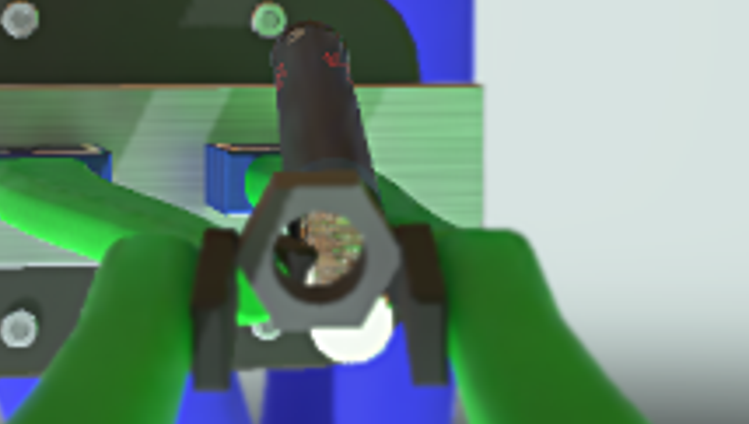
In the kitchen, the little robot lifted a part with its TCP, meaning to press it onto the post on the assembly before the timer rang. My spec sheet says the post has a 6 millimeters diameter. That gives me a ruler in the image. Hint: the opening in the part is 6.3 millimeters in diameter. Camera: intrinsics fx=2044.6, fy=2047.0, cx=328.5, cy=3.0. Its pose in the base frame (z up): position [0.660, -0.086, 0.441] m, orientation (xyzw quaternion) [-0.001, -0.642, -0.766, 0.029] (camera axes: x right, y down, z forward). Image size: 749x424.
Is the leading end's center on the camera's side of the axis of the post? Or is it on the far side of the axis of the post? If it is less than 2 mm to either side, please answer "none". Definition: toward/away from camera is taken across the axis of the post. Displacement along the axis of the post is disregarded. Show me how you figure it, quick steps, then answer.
Leading end at (316, 239), post at (352, 324)
Gap along the axis ≈ 4.0 mm
Pushed straight on, it lands at (314, 221)
Its miss has a component of 106.7 px towards the camera
Scale that way ≈ 13.58 px/mm
Offset = 106.7 / 13.58 = 7.9 mm
=> Camera's side
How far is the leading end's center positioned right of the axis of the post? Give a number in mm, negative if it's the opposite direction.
-1.6
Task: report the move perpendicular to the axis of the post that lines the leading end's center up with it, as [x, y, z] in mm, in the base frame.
[-2.4, 0.1, 7.7]
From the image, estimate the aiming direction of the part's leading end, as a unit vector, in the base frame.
[0.00, 1.00, 0.03]
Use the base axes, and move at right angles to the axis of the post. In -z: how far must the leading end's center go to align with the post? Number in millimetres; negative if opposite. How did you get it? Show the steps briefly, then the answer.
Move right ≈ 1.6 mm, along [-1.00, 0.00, -0.10]
Move away from the camera ≈ 7.9 mm, along [-0.10, 0.02, 1.00]
z: 1.6 × -0.1 + 7.9 × 1.0 = 7.7 mm
=> -7.7
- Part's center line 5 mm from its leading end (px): (319, 258)
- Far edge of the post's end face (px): (357, 362)
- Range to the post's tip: 14.7 cm
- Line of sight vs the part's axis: 15 deg
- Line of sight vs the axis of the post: 20 deg
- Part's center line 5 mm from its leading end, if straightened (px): (319, 262)
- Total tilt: 3 deg
